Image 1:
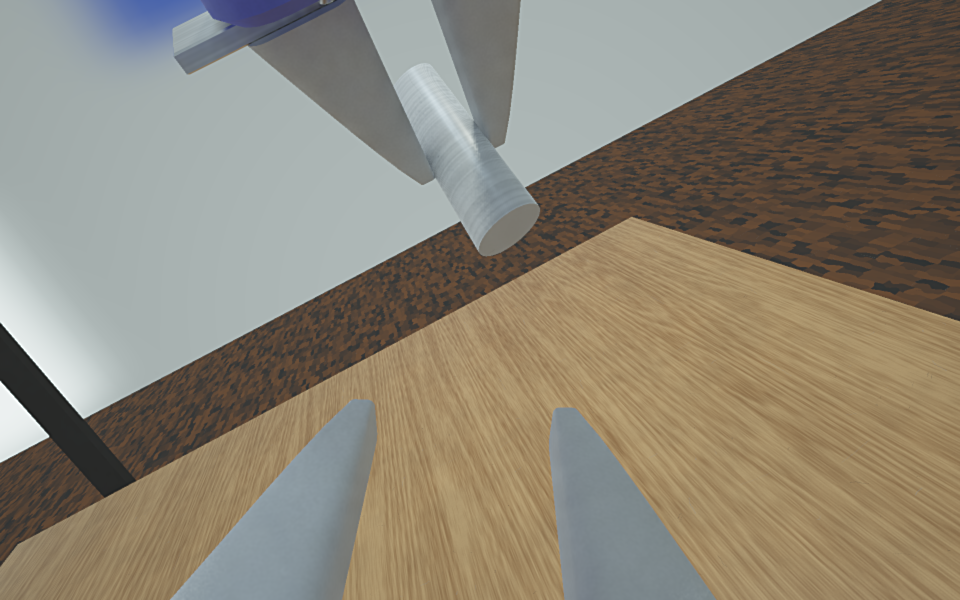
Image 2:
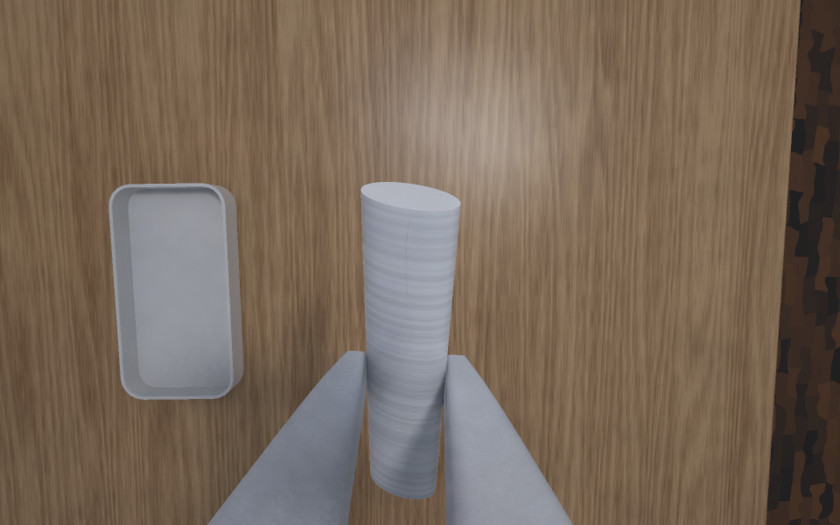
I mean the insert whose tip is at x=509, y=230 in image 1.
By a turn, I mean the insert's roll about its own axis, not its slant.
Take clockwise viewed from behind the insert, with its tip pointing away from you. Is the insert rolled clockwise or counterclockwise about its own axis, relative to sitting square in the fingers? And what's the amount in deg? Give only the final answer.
Clockwise, 18°
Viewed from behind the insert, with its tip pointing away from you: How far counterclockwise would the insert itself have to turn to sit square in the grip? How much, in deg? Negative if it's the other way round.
18
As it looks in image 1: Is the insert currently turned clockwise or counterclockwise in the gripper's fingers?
Counterclockwise
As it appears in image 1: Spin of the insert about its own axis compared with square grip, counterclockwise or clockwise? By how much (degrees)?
Counterclockwise, 18°
